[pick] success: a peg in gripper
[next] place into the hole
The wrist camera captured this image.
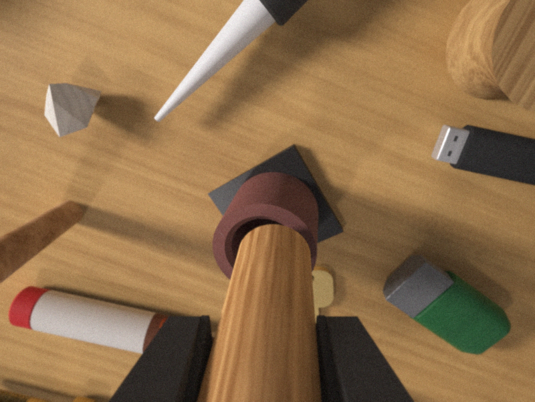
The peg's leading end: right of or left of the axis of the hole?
right

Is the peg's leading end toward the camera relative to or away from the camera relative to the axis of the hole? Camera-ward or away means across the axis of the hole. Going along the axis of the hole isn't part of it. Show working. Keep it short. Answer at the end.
Tip at (274, 252), hole at (263, 251)
Gap along the axis ≈ 4.0 mm
Pushed straight in, it lands at (276, 246)
Its miss has a component of 8.4 px toward the camera
Scale that way ≈ 2.45 px/mm
Offset = 8.4 / 2.45 = 3.4 mm
Answer: toward

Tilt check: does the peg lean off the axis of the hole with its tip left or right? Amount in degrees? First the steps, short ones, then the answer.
Tip at (274, 252)
50 mm back along its center line: (261, 389)
If it were straight, that would be at (242, 387)
The difference has a component of 18.3 px right
At about 4.98 px/mm, that's 18.3 / 4.98 = 3.7 mm
Its tail end leans asin(3.7 / 50) = 4° that way, so its tip points left
Answer: left, 4°

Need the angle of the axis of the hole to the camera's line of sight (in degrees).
34°

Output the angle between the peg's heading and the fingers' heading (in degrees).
7°

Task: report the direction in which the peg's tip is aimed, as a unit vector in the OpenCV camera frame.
[0.07, -0.41, 0.91]
